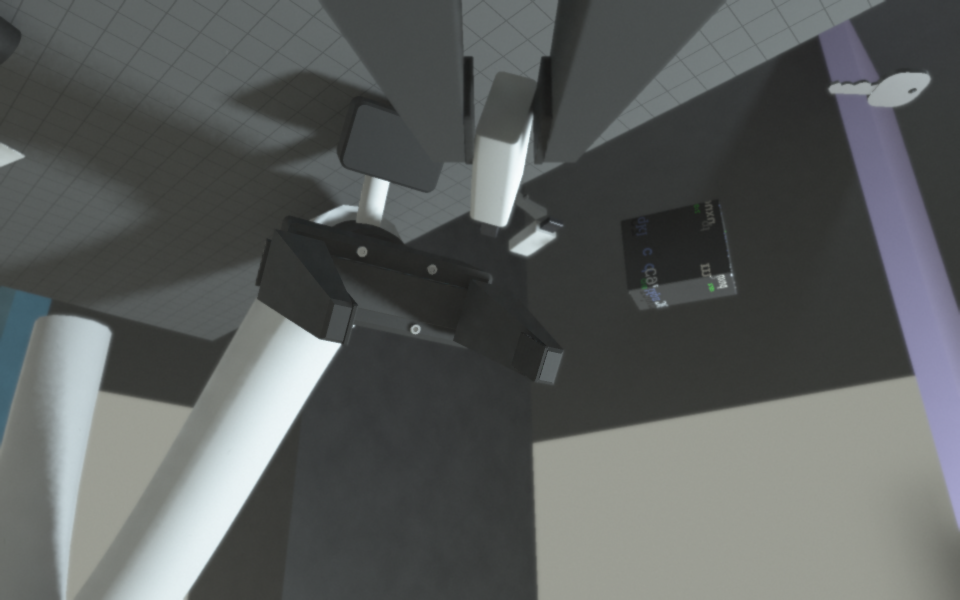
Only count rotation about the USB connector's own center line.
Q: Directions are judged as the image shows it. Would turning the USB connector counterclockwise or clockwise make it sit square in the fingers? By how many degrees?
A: 16° counterclockwise
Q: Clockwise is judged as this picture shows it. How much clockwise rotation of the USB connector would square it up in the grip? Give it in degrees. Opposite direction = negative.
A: -16
